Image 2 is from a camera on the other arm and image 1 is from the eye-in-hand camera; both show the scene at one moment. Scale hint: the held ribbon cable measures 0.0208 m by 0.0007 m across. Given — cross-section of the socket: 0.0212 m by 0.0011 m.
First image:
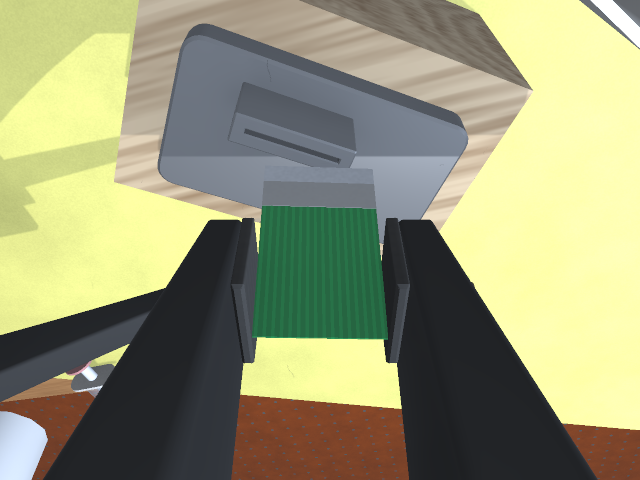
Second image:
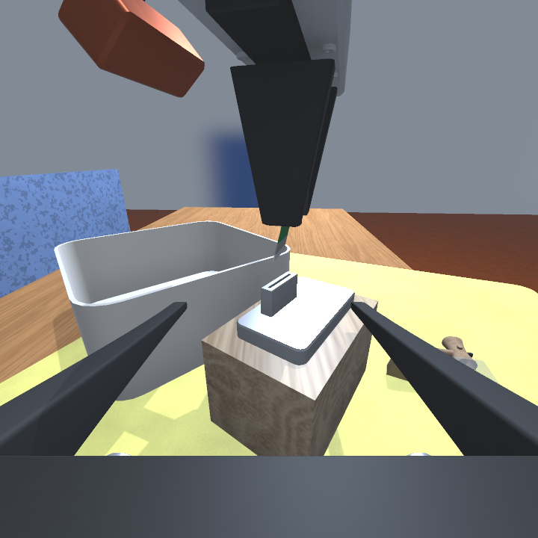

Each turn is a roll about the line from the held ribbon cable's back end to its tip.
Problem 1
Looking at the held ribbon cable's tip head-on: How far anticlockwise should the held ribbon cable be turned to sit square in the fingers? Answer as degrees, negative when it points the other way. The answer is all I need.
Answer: -3
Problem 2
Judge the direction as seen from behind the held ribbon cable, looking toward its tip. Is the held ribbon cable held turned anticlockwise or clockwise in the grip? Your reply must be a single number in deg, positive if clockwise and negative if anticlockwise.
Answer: +3
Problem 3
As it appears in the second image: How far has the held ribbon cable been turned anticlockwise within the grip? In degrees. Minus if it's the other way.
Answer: -3
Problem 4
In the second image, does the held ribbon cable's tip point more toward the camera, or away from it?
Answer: Away
